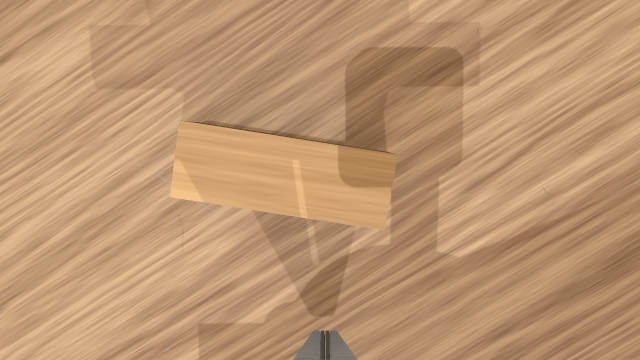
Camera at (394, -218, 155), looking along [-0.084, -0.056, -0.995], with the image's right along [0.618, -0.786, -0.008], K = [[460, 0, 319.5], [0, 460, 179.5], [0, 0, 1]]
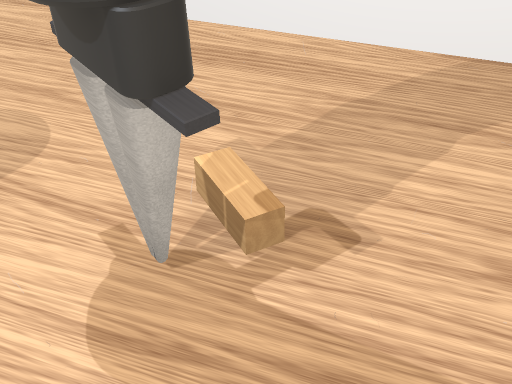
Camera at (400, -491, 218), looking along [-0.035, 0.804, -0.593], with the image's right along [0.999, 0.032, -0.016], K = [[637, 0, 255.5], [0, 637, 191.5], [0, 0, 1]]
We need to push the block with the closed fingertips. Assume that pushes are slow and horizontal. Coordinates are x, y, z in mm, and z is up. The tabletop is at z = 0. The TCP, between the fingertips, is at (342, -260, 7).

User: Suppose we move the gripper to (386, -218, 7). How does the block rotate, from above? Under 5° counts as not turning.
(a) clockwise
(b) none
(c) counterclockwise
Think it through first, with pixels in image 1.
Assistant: The push goes from (325, 335) to (306, 152).
In image 1, it goes mostly up.
The center of mass is at (286, 172).
The push's line passes right of the center of mass.
Pushing up, right of the center of mass, turns it counterclockwise.
Answer: c

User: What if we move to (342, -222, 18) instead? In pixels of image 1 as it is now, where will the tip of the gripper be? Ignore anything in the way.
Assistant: (226, 275)
